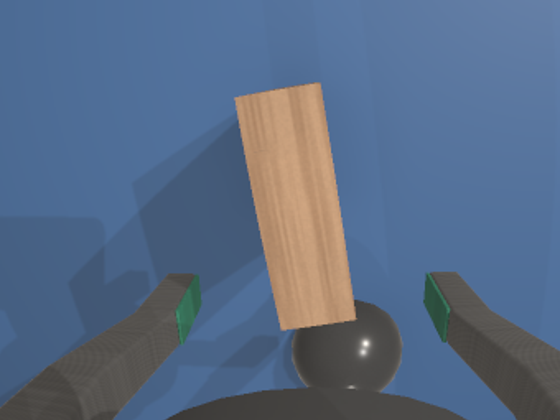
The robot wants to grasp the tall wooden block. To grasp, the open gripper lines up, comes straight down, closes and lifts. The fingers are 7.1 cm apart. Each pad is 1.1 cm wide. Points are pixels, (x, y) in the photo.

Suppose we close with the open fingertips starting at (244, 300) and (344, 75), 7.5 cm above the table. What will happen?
It's held firmly, and lifts cleanly.
